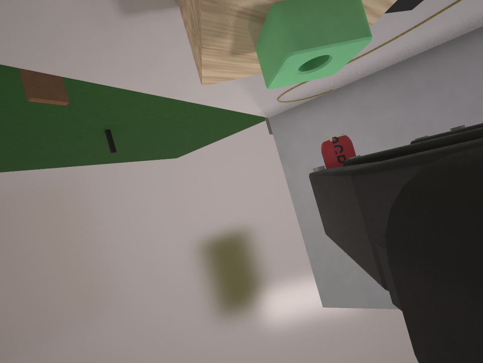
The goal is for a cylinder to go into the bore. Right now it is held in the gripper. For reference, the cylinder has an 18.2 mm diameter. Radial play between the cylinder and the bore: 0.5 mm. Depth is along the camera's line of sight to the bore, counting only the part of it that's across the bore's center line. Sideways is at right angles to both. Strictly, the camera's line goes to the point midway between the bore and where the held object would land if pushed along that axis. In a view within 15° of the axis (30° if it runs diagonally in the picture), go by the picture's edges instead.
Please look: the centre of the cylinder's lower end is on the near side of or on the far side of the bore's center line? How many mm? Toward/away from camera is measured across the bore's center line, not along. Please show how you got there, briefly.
Leading end at (332, 134), bore at (314, 65)
Gap along the axis ≈ 43.7 mm
Pushed straight in, it lands at (312, 64)
Its miss has a component of 1.5 px to the near side
Scale that way ≈ 0.58 px/mm
Offset = 1.5 / 0.58 = 2.6 mm
=> Near side, 2.6 mm

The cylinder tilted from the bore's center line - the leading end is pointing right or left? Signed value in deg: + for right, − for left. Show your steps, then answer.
Leading end at (332, 134)
10 mm back along its center line: (337, 150)
If it were straight, that would be at (337, 150)
The difference has a component of 0.0 px right
At about 1.79 px/mm, that's 0.0 / 1.79 = 0.0 mm
Its rear end leans asin(0.0 / 10) = 0° that way
=> 0
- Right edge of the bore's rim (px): (330, 58)
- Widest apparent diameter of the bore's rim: 34 px
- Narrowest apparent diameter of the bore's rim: 11 px
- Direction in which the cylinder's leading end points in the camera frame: [-0.28, -0.96, 0.00]
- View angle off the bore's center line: 71°
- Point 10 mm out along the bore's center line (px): (318, 81)
